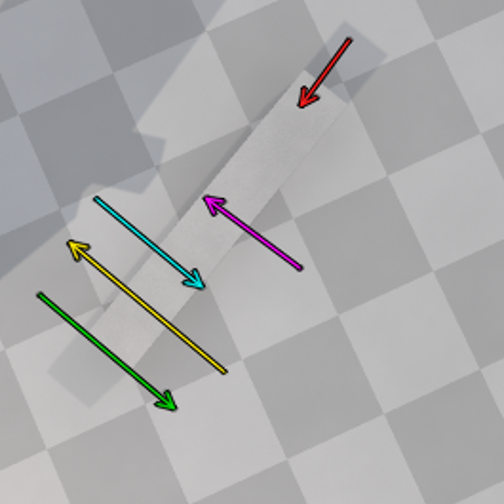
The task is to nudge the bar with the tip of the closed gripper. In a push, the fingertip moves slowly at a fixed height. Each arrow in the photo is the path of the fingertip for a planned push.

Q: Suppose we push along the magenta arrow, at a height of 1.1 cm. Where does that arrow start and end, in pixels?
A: From (300, 268) to (206, 198)

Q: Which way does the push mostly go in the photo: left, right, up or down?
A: left

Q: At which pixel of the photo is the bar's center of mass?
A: (217, 219)

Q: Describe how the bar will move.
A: It slides, and turns counterclockwise by about 25° (seen from above).
